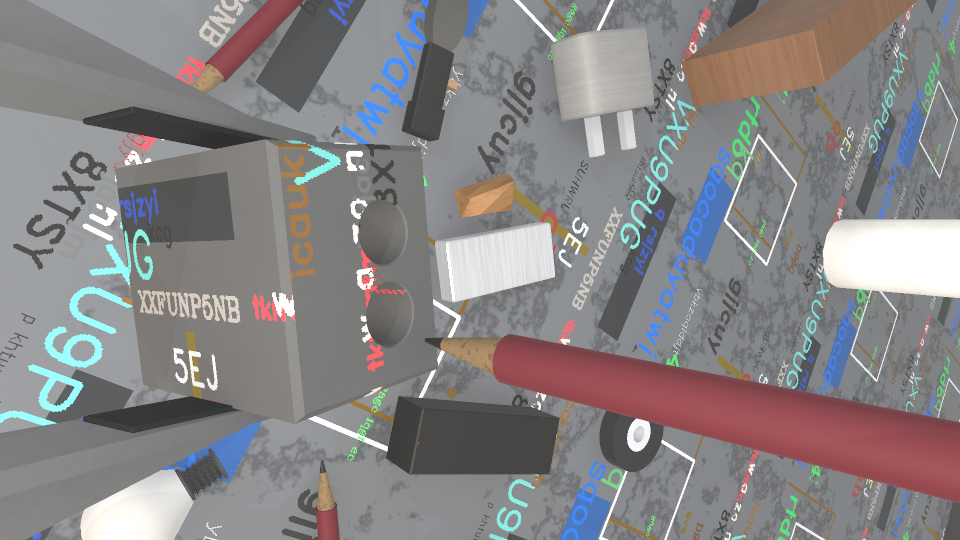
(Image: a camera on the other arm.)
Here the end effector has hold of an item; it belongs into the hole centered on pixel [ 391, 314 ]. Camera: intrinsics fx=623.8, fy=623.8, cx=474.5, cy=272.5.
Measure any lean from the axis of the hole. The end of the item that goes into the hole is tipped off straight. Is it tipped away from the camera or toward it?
away
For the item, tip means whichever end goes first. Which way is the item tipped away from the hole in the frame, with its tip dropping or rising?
rising
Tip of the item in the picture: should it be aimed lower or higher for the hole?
lower
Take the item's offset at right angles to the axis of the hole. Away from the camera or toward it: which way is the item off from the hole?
away
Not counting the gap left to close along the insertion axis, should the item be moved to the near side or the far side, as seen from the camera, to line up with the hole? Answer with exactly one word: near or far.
near
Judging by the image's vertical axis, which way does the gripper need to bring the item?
Up
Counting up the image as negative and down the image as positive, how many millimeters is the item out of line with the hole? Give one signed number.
+3.8 mm
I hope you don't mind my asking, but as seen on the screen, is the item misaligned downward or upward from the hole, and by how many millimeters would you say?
Downward, 3.8 mm
